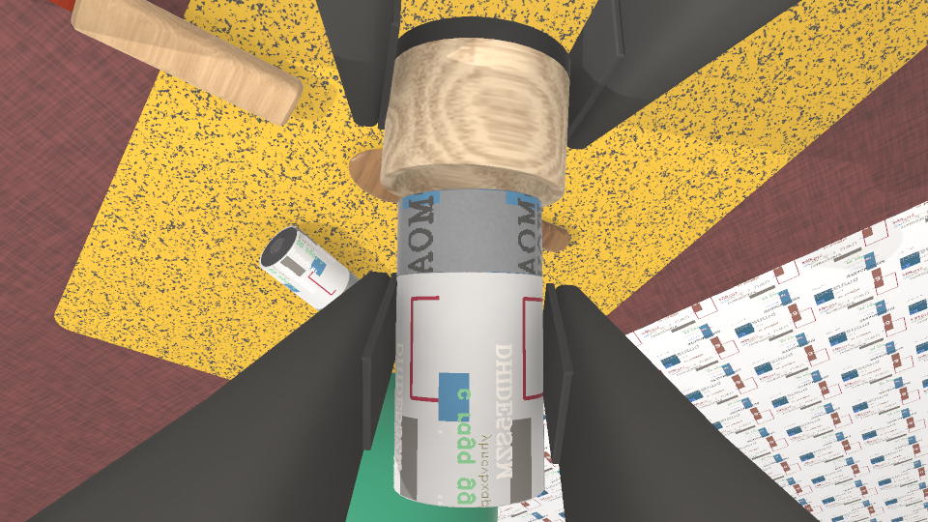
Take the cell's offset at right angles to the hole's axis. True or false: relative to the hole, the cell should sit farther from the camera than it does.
True

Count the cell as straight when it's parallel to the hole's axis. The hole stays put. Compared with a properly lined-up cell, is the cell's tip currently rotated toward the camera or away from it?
The tip is rotated 3° toward the camera.

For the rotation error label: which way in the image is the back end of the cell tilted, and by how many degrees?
Right, 4°

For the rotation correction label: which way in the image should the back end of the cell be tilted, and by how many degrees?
Left, 4°
